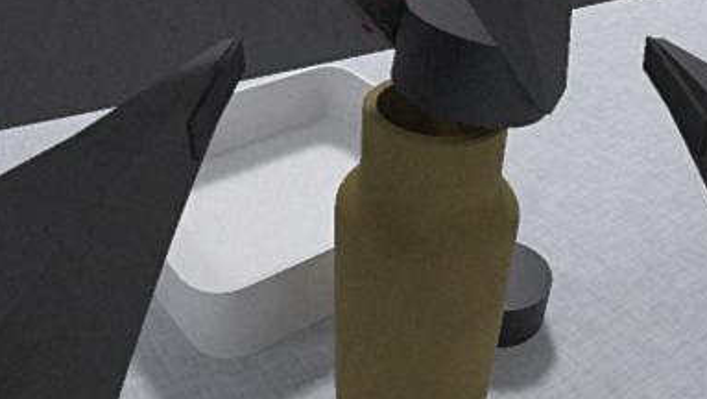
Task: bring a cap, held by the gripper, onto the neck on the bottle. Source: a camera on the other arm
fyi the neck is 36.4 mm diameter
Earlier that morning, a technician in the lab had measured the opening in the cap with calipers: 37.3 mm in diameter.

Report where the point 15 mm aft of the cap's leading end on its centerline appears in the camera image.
[484, 33]
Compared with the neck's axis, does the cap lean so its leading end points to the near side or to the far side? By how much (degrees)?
Near side, 3°
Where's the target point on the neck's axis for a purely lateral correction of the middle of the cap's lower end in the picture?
[437, 91]
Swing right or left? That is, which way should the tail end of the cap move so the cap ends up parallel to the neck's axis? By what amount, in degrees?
Left, 8°
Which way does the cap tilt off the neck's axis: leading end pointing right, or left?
Left
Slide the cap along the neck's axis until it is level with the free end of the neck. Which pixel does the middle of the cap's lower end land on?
[468, 103]
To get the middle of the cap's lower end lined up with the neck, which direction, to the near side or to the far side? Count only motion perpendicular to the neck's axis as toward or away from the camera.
Near side
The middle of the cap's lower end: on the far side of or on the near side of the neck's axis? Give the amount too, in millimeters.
Far side, 2.7 mm
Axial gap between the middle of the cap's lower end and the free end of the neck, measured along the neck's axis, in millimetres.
3.9 mm
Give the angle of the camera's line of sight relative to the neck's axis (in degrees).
61°
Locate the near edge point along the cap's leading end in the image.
[468, 125]
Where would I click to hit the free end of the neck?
[436, 105]
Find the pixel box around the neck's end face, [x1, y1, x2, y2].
[365, 73, 507, 142]
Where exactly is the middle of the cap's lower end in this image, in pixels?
[469, 89]
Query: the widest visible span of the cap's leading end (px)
161 px
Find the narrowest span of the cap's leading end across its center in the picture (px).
65 px
